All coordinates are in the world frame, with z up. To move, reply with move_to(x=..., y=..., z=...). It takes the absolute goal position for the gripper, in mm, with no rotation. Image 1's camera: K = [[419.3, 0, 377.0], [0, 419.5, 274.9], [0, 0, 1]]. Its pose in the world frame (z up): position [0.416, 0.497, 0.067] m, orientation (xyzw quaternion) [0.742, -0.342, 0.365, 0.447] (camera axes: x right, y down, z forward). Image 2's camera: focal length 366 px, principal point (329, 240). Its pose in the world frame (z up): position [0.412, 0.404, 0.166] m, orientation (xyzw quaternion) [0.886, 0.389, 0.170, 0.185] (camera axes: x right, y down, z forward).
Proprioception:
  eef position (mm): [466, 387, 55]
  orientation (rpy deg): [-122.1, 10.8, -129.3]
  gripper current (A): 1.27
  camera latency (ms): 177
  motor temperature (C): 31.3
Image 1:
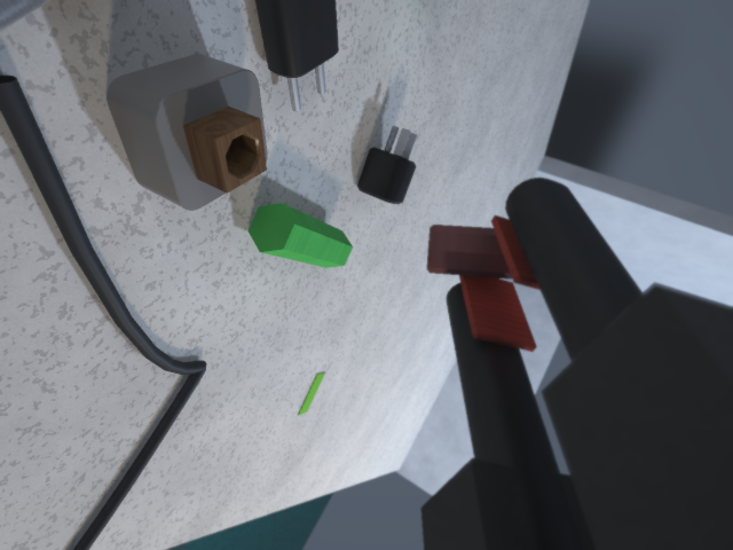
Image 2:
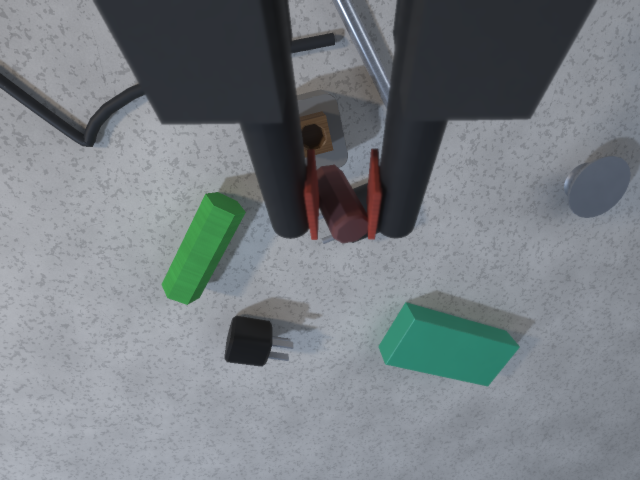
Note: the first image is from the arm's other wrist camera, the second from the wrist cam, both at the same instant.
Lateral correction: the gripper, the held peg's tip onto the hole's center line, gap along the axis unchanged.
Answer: move_to(x=469, y=390, z=55)
